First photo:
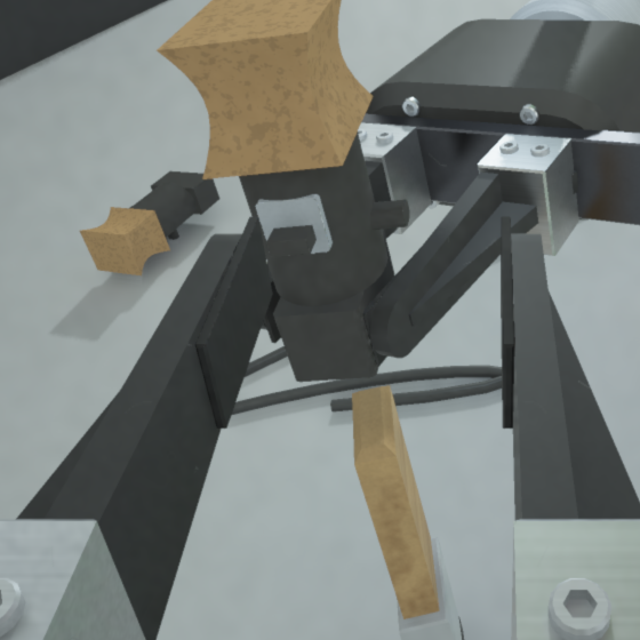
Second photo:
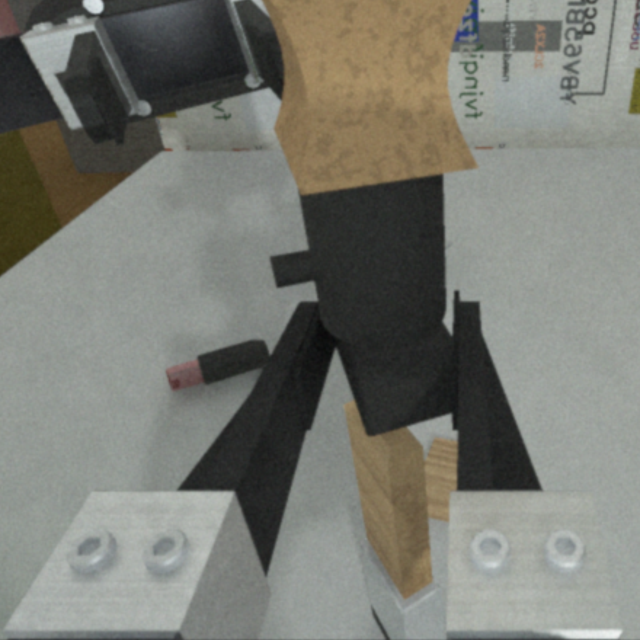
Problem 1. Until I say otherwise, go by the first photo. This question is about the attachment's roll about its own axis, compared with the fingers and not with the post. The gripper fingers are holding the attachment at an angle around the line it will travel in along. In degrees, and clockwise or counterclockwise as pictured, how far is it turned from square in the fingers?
22 degrees, counterclockwise
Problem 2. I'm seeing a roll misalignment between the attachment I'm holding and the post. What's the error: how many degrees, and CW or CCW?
12° CW
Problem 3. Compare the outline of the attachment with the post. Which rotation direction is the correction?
Counterclockwise
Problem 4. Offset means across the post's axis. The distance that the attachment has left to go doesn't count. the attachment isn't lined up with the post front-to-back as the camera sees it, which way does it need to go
forward, toward the camera
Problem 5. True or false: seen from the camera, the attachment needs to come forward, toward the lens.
True
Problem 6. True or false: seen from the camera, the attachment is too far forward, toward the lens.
False
